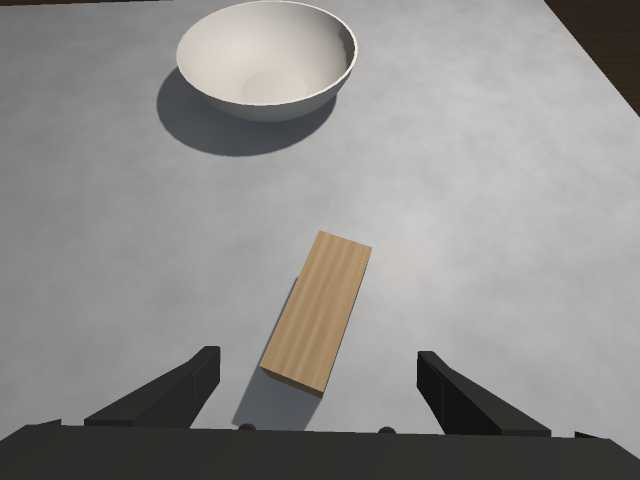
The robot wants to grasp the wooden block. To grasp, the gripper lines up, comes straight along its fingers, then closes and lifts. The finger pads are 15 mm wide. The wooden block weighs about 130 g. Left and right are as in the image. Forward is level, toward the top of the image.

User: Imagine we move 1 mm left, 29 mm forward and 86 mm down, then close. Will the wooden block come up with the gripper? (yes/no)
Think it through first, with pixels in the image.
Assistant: Open fingertips: (253, 343) and (379, 346)
Their height above the table: 15 mm
Way in: clear.
The fingers overlap it by 41 mm from their tips.
Width at the pads: 51 mm
Once gripped, the pads press on it head-on.
Weight: about 130 g
Center of mass: (320, 311)
The pads can hold that.
Answer: yes

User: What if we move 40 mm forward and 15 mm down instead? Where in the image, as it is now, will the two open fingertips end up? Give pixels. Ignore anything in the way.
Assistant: (237, 296) and (399, 300)

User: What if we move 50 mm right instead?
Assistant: (325, 364) and (521, 369)

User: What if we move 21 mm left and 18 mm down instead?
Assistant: (188, 371) and (366, 375)

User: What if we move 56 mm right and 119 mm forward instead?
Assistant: (332, 172) and (475, 175)

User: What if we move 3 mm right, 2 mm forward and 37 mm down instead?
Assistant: (243, 372) and (405, 375)

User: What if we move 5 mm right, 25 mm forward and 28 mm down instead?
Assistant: (246, 328) and (406, 332)

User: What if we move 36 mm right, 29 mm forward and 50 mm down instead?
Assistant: (302, 331) and (446, 334)

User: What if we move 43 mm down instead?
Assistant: (239, 377) and (398, 381)
